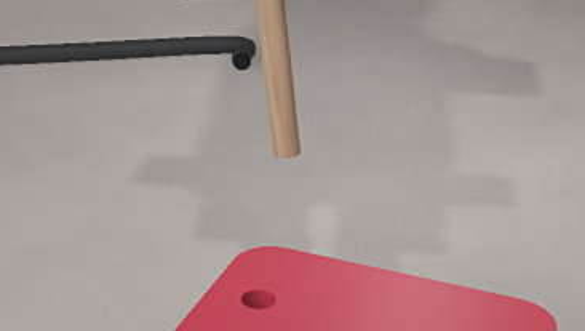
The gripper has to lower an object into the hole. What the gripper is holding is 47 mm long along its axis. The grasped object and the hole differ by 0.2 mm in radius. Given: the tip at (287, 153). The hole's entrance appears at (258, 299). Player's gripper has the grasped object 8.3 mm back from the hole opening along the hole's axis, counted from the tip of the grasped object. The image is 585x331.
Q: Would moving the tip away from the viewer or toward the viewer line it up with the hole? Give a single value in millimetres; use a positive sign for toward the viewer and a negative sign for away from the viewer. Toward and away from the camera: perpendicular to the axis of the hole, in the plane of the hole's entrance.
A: +33
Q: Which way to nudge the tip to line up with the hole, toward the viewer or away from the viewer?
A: Toward
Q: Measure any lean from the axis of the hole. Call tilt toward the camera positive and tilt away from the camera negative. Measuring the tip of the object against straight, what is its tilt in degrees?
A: +3°
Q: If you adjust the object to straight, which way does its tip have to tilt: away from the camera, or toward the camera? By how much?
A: Away from the camera, 3 degrees
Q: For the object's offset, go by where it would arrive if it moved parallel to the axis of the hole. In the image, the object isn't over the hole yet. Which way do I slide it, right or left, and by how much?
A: Left, 4 mm
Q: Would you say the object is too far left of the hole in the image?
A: No
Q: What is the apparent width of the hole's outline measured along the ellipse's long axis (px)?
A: 35
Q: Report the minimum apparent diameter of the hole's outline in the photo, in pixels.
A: 19
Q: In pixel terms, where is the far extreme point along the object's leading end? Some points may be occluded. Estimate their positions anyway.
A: (287, 148)
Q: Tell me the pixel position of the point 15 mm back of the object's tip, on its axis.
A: (277, 69)
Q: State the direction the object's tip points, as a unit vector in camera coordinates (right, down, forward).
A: [0.10, 0.94, 0.34]
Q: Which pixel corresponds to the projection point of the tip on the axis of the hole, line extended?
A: (259, 249)
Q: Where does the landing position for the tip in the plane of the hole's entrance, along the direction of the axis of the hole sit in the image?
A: (285, 196)
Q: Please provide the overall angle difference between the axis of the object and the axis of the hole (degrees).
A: 9
